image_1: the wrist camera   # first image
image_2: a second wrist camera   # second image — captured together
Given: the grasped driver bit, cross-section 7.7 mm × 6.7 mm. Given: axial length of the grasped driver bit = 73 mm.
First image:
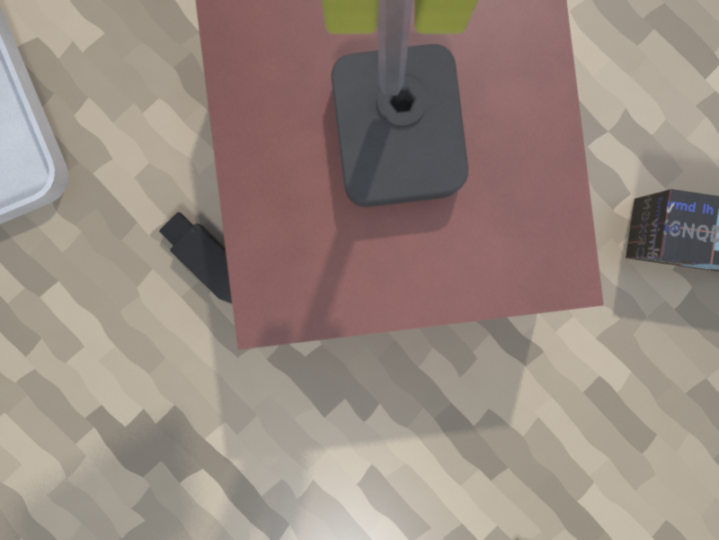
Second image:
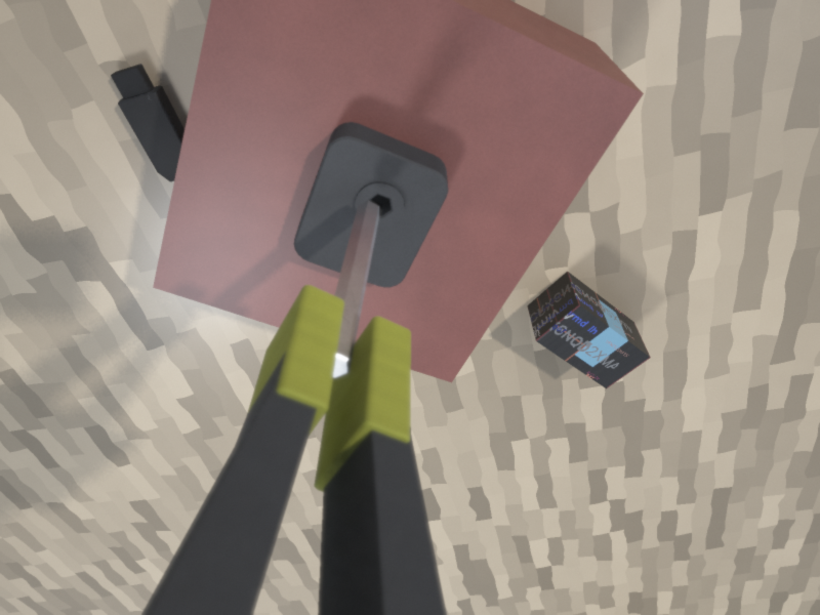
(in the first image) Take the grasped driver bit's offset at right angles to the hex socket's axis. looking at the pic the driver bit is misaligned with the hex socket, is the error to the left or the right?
to the left
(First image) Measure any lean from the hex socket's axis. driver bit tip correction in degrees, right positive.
-2.4
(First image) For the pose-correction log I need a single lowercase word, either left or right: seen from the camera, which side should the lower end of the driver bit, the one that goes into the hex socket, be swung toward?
left
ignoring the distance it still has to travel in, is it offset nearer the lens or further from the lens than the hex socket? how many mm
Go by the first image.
further from the lens, 0.7 mm
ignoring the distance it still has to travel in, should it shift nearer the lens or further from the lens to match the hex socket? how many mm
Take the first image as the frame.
nearer the lens, 0.7 mm
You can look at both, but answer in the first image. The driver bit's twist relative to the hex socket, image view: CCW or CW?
CW
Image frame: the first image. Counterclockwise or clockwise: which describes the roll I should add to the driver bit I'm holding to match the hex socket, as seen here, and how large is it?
Counterclockwise, 6.9°.
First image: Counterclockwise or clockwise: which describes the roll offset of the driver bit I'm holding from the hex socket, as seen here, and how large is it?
Clockwise, 6.9°.
